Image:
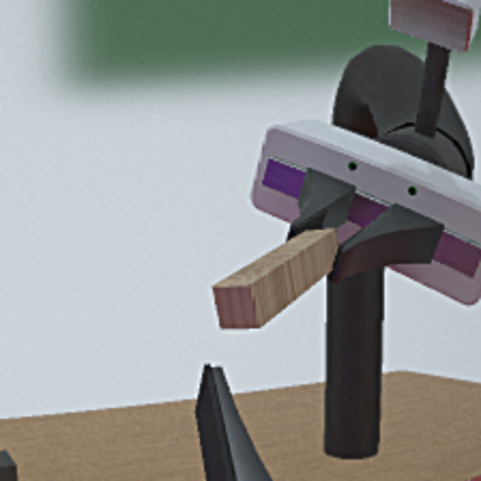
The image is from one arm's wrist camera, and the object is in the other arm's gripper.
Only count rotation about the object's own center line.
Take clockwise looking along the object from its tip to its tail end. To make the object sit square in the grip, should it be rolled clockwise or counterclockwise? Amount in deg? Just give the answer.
28.4° clockwise
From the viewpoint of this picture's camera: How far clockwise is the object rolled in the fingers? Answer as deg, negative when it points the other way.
-28.4
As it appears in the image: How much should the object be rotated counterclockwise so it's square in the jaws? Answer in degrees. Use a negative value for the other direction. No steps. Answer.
-28.4
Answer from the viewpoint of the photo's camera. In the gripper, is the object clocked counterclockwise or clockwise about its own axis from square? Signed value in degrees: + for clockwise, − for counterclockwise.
-28.4
